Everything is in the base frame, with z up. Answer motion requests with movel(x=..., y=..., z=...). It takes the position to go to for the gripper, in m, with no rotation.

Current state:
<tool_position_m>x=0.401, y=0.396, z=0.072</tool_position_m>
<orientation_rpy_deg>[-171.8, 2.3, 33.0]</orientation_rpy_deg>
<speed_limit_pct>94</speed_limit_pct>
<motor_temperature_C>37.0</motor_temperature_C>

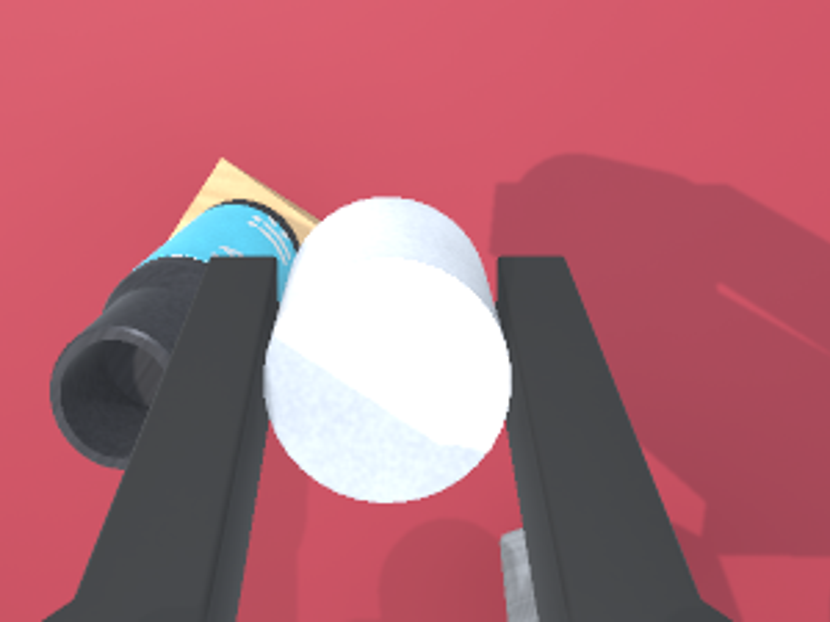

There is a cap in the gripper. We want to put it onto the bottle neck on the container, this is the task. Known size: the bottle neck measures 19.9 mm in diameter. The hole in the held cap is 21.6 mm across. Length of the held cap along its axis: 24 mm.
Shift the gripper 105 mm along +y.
movel(x=0.401, y=0.501, z=0.072)
